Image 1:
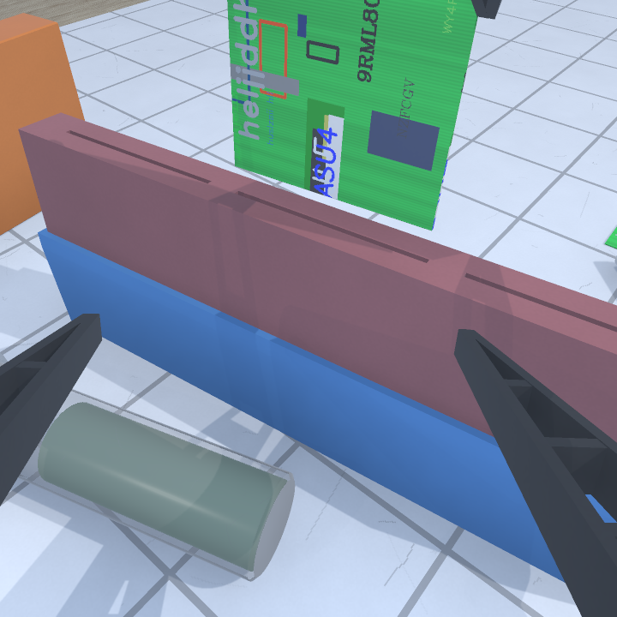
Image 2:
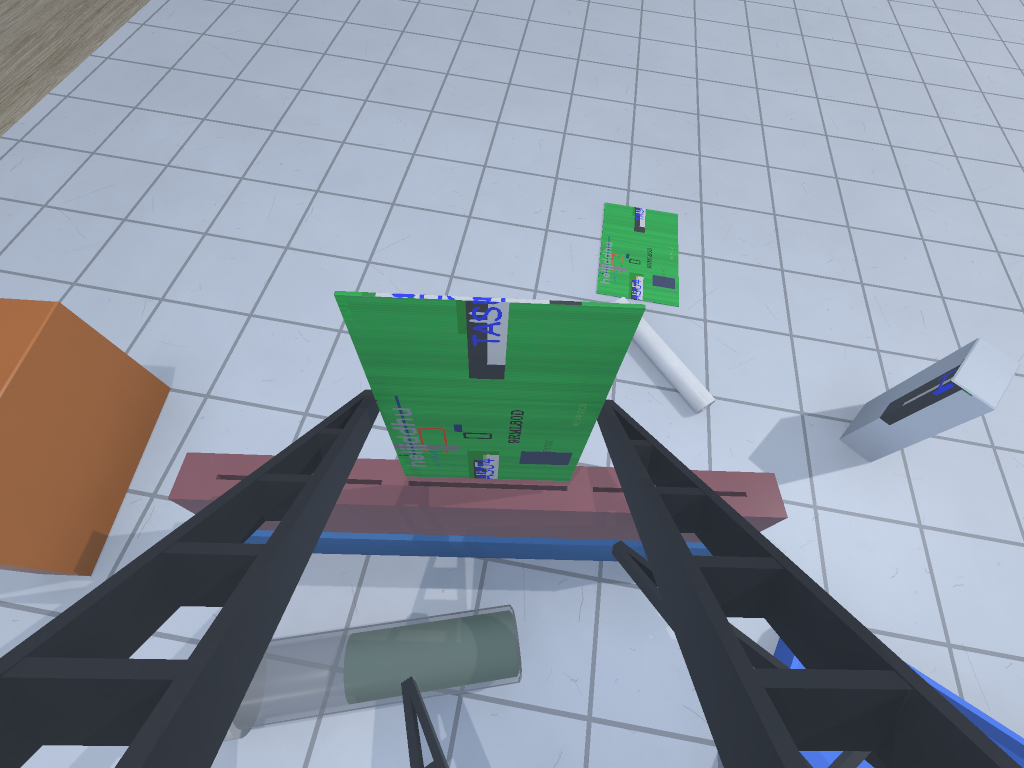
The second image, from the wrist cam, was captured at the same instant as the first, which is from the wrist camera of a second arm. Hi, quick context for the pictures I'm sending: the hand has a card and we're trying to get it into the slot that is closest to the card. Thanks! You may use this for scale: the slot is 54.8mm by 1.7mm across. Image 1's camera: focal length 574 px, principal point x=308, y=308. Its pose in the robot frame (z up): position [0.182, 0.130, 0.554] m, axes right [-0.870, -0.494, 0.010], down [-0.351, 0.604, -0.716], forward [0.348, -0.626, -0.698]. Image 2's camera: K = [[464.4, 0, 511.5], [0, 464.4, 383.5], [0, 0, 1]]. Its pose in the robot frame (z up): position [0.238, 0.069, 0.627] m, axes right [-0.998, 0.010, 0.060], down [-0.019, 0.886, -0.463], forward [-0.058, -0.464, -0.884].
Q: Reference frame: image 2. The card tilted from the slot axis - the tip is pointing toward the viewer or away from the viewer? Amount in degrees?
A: 0°
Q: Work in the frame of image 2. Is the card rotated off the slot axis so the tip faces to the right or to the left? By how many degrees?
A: Right, 1°
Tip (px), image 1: x=327, y=195
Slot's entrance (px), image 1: x=325, y=224
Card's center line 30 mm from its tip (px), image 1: x=335, y=66
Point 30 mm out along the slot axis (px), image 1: x=335, y=104
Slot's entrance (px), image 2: x=488, y=485
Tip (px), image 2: x=488, y=477
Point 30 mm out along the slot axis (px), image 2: x=490, y=450
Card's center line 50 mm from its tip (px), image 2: x=489, y=402
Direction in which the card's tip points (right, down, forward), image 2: [-0.05, 0.53, 0.85]
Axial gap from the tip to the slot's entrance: 8 mm
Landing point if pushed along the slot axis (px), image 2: x=487, y=486
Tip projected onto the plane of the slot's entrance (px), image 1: x=324, y=224
